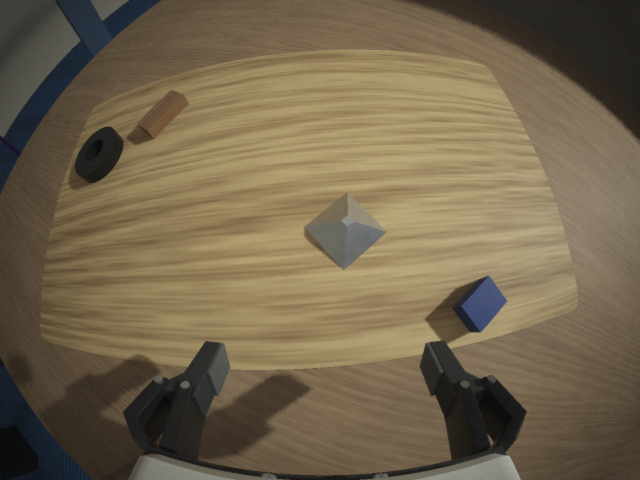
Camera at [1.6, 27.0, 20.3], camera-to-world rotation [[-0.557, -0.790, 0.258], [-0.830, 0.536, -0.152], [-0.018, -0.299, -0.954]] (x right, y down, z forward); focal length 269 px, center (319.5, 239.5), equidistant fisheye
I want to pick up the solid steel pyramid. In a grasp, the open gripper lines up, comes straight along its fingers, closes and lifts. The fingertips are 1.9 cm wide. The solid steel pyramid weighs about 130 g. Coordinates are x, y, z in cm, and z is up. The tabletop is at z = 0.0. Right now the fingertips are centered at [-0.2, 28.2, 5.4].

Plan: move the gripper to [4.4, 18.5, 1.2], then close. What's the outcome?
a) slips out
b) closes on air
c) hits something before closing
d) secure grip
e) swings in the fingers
a
